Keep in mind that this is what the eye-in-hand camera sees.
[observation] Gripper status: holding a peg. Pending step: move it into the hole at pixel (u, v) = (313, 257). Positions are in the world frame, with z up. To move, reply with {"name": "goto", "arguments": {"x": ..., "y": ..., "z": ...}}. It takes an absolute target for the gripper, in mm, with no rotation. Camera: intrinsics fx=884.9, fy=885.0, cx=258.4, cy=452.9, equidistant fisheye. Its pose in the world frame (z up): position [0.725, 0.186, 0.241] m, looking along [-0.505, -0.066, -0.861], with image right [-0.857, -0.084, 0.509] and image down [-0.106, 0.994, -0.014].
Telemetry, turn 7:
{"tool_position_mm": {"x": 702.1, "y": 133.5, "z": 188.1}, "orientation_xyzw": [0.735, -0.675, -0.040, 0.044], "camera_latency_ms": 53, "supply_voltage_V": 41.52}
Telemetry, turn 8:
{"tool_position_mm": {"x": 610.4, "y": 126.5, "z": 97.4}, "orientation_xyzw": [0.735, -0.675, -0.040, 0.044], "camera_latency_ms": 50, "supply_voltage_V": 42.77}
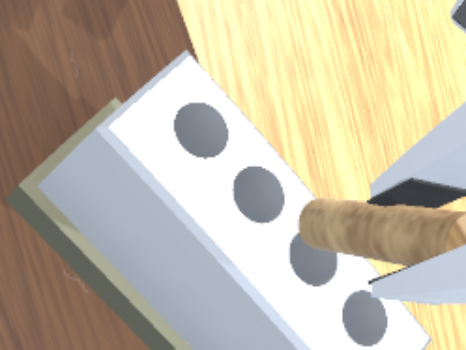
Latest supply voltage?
42.77 V
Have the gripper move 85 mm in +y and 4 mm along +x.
{"name": "goto", "arguments": {"x": 614.4, "y": 211.5, "z": 97.4}}
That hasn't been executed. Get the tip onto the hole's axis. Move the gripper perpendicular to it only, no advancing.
{"name": "goto", "arguments": {"x": 609.3, "y": 134.3, "z": 97.4}}
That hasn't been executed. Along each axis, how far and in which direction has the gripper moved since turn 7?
{"x": -91.7, "y": -7.0, "z": -90.7}
